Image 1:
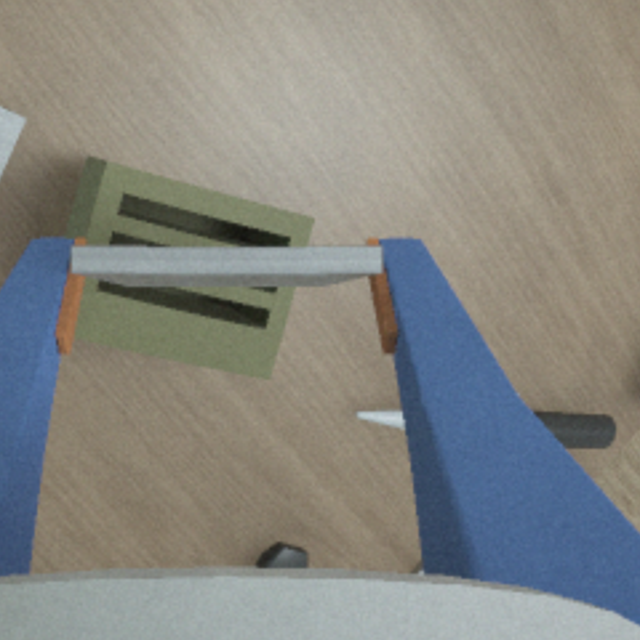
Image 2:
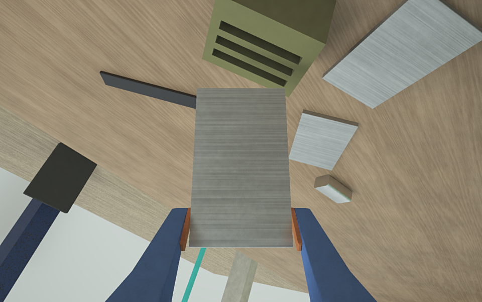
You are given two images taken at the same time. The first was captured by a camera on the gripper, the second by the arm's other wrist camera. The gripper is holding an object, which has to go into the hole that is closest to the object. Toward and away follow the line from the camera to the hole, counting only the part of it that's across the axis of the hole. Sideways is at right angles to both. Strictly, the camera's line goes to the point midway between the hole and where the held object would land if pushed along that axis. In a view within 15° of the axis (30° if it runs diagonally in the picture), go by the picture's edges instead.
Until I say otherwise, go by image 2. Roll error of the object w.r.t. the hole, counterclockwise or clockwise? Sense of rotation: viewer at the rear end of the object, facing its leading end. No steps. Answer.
Counterclockwise
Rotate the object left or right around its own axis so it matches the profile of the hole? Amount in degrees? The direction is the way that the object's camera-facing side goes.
Right, 14 degrees
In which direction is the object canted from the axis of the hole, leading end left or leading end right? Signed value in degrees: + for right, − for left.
-19
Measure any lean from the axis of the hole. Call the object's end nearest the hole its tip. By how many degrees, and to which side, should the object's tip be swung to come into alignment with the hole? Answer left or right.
19 degrees, right
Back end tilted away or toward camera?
away
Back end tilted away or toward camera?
away
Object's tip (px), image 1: [226, 278]
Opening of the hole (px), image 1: [196, 264]
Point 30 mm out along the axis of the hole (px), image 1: [232, 284]
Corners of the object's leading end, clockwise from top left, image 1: [128, 268], [324, 268], [324, 286], [128, 286]
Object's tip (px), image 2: [240, 89]
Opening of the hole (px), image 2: [254, 56]
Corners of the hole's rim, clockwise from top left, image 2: [217, 34], [294, 70], [290, 76], [215, 42]
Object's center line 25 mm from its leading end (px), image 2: [240, 136]
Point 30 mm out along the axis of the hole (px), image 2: [238, 97]
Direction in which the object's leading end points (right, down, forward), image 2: [0.00, -0.95, 0.32]
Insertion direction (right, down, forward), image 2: [0.29, -0.82, 0.48]
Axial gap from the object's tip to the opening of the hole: 24.7 mm
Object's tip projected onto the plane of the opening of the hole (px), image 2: [254, 56]
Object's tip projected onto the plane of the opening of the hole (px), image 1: [197, 262]
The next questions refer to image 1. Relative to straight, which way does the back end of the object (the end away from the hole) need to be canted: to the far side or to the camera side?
Far side
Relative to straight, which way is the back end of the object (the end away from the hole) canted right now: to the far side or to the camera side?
Camera side
